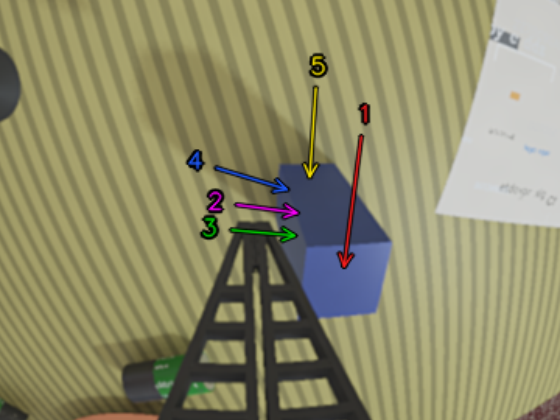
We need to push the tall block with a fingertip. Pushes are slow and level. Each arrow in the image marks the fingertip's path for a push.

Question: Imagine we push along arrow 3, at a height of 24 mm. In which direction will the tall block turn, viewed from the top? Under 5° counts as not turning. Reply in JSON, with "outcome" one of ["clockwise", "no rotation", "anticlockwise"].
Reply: {"outcome": "anticlockwise"}
